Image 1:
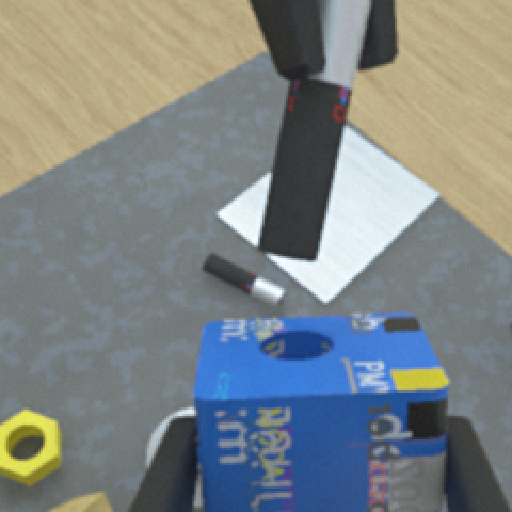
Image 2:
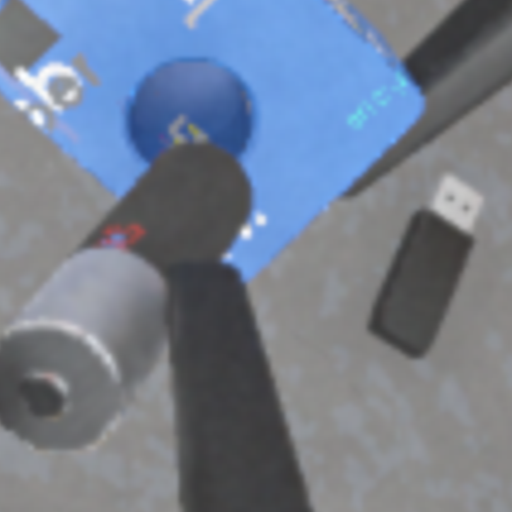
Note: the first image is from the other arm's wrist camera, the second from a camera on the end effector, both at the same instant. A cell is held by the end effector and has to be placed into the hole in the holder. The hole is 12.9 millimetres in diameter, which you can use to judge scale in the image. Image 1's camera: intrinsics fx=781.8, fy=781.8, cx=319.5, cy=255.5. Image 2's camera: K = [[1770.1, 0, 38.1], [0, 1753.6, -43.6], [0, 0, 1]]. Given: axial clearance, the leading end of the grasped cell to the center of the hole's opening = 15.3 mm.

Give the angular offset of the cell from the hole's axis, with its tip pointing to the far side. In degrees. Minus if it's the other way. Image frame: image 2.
4

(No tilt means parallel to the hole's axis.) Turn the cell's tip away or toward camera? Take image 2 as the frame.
toward

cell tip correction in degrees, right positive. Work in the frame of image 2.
-18

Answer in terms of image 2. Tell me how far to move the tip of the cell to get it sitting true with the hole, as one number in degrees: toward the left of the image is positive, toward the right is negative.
18°

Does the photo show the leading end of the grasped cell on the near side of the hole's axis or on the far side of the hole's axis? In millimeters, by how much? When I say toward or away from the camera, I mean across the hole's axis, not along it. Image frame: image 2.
far side, 2.0 mm

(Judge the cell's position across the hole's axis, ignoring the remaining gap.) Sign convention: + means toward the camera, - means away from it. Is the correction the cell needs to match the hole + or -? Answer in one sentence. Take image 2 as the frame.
The correction is +.
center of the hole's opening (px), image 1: [296, 342]
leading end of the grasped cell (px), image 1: [286, 255]
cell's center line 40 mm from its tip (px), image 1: [334, 17]
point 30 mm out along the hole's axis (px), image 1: [292, 171]
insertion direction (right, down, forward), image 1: [0.01, 0.95, 0.32]
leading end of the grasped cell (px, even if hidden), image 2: [199, 193]
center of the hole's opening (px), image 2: [191, 122]
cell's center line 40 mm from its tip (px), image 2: [67, 367]
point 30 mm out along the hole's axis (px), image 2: [215, 229]
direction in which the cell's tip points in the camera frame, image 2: [0.33, -0.20, 0.92]
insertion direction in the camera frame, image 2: [0.02, -0.21, 0.98]
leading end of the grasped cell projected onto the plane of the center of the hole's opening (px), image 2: [189, 142]
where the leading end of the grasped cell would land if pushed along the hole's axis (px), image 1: [289, 338]

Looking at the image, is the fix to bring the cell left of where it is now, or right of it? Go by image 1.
The fix is to bring it right.

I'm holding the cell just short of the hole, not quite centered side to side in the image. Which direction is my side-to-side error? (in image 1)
Leftward.
